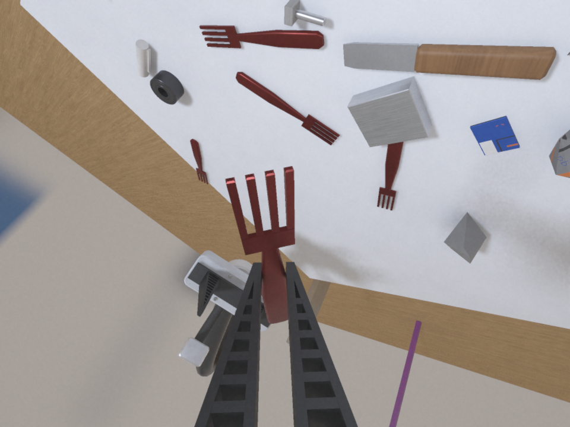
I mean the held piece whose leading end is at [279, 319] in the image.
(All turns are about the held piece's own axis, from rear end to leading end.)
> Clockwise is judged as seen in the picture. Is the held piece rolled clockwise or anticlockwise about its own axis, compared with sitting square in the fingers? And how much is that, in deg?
12 degrees anticlockwise
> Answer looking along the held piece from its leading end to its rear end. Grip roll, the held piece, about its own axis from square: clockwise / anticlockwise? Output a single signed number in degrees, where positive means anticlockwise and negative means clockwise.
-12
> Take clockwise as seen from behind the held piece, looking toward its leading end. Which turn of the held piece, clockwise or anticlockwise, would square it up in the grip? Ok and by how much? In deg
12 degrees clockwise
